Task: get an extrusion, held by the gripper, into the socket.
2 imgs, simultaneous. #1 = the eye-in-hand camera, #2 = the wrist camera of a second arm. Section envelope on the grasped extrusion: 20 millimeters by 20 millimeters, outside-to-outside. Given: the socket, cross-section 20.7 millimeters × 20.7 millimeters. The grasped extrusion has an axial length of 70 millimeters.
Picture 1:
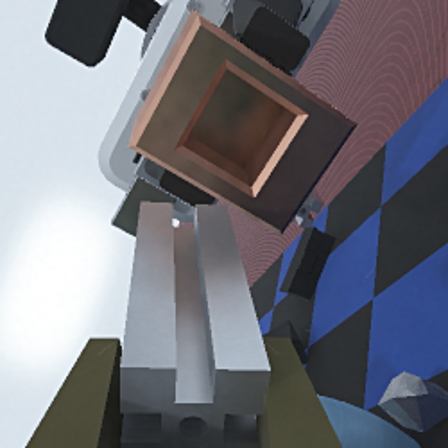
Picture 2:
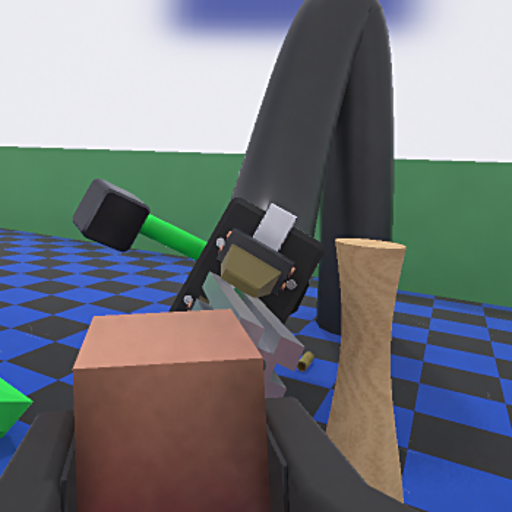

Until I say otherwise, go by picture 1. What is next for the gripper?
Twist the extrusion 28° clockwise, as seen from its back end. Shift the extrusion 19.5 mm right and 18.9 mm to the near side. Then slide it straight in.

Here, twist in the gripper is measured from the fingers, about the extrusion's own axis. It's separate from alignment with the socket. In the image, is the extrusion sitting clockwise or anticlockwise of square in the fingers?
clockwise

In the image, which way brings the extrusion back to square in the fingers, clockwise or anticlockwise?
anticlockwise
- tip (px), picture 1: (182, 244)
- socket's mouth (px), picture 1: (240, 132)
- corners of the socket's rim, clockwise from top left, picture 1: (227, 69), (298, 116), (252, 189), (182, 147)
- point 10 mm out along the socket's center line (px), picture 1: (244, 141)
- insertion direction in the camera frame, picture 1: [-0.07, -0.50, 0.86]
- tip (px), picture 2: (258, 365)
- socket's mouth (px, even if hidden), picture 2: (164, 400)
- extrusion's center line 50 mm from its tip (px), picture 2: (228, 316)
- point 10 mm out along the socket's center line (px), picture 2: (163, 383)
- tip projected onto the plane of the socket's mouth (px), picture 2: (273, 389)
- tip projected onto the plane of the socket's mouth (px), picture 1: (181, 222)
